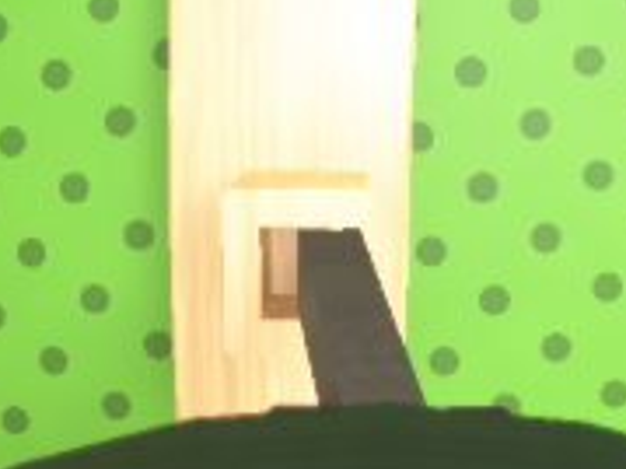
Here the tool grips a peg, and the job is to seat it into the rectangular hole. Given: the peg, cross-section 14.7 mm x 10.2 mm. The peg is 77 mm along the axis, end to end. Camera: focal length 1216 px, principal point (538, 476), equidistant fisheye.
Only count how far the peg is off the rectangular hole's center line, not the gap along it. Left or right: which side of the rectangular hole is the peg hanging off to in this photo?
right
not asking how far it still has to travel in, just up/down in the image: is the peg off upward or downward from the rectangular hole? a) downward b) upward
b
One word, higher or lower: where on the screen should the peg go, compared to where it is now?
lower
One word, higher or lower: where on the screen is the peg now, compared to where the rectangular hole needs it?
higher
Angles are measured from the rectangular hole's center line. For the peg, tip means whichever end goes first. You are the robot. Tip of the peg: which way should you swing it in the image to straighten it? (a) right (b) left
a
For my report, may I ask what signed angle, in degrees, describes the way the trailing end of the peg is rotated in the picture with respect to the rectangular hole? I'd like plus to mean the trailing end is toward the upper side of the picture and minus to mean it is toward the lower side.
-11°
